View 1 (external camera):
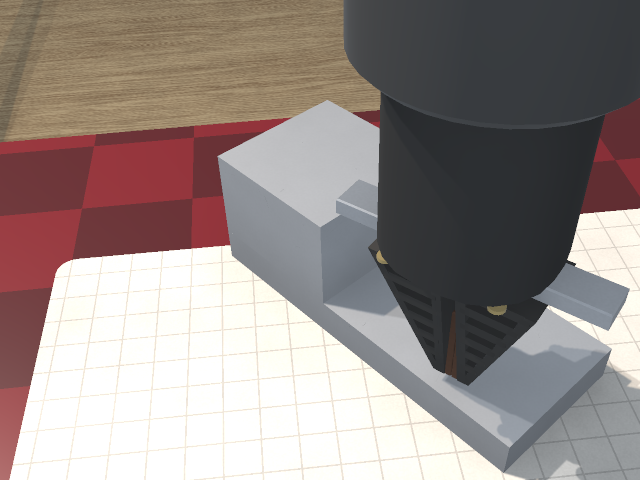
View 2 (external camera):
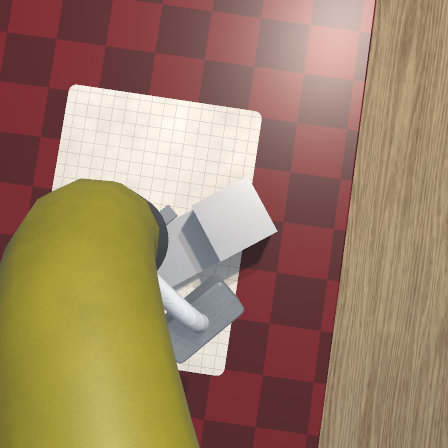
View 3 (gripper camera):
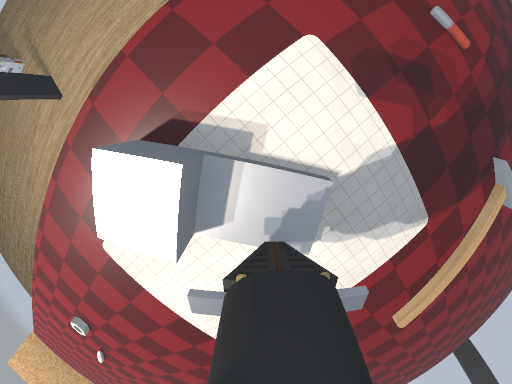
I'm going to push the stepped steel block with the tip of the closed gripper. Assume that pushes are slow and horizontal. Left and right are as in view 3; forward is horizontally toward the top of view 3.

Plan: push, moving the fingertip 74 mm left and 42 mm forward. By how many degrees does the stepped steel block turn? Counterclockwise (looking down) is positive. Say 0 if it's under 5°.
0

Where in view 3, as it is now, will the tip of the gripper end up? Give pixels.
[163, 185]

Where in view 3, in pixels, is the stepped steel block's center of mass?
[183, 196]

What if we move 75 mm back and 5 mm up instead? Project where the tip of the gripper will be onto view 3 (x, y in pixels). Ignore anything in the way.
[270, 318]

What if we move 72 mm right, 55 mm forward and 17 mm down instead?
[370, 163]

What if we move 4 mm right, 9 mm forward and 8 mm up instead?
[282, 238]
